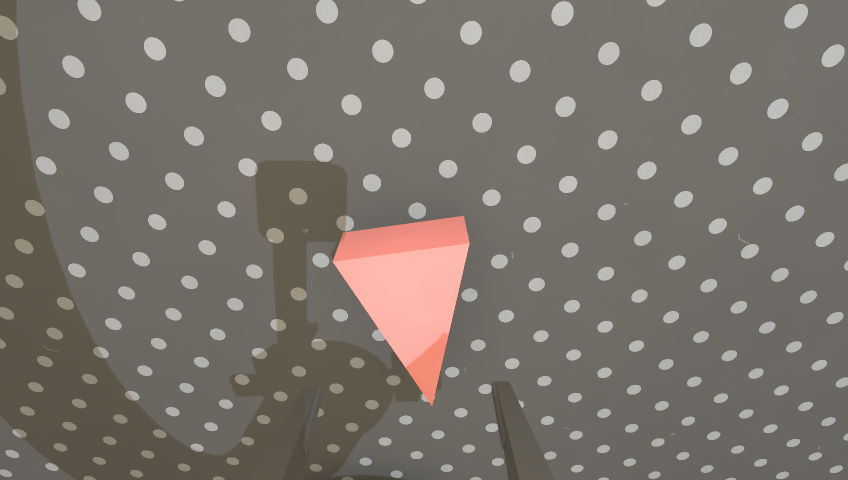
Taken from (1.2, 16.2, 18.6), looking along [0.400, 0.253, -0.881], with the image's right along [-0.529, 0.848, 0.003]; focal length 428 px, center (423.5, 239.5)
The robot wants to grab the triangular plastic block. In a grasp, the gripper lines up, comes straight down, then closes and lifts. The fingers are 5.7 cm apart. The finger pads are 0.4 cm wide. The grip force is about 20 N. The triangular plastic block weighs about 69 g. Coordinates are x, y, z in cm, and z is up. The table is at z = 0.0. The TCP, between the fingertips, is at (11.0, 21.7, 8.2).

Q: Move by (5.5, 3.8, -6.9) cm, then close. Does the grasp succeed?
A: Yes

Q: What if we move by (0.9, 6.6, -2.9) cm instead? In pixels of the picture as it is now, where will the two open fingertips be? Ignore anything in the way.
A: (461, 406) and (590, 402)

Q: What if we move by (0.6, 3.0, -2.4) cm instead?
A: (394, 381) and (534, 377)

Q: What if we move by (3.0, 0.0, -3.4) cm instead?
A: (308, 371) and (438, 366)

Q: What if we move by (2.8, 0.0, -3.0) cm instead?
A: (307, 376) and (441, 371)

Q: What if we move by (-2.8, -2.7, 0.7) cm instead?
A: (273, 311) and (476, 304)

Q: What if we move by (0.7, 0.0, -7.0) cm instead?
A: (345, 286) and (462, 282)
